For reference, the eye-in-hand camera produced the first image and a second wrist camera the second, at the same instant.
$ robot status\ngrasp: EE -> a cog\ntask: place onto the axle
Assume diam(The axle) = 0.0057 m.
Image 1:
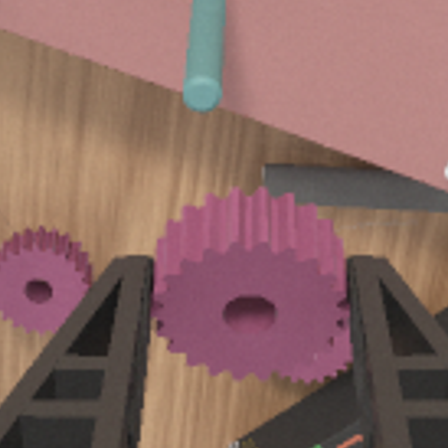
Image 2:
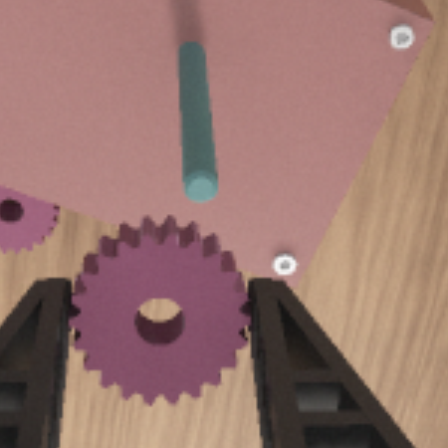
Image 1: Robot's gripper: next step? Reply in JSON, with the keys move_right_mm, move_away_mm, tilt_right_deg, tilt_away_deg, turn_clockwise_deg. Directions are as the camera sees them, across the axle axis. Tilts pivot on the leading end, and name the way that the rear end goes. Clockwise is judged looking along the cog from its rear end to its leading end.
{"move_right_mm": -6.9, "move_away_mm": -4.0, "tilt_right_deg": 0, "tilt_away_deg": -14, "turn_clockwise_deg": 0}
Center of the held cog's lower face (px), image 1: (250, 259)
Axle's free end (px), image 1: (202, 96)
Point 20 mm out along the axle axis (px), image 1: (197, 156)
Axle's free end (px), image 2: (201, 189)
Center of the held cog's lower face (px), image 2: (159, 298)
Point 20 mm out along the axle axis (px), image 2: (205, 251)
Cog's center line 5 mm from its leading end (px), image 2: (159, 311)
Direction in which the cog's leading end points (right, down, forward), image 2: [0.00, -0.31, 0.95]
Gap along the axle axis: 39.9 mm
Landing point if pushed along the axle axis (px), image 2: (158, 165)
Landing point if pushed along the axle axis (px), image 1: (249, 123)
